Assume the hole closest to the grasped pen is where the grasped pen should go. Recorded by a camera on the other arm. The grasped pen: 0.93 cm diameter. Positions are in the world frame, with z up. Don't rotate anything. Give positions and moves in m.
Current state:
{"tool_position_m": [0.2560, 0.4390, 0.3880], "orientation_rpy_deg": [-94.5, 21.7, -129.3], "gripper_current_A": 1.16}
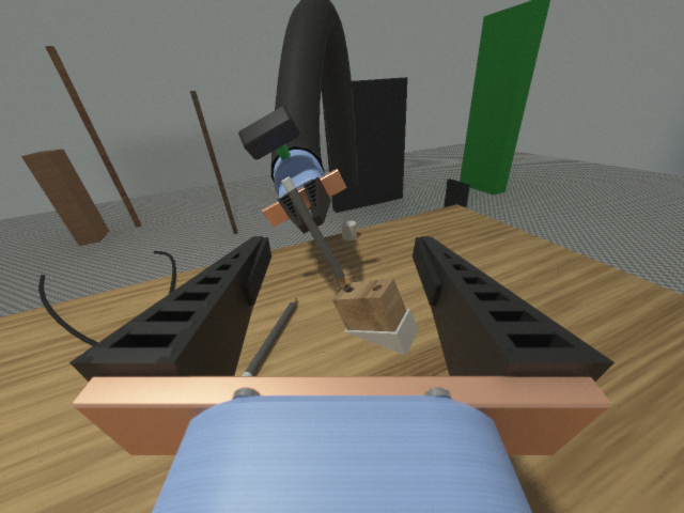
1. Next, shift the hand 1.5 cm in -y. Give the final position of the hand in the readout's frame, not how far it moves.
[0.2560, 0.4240, 0.3880]
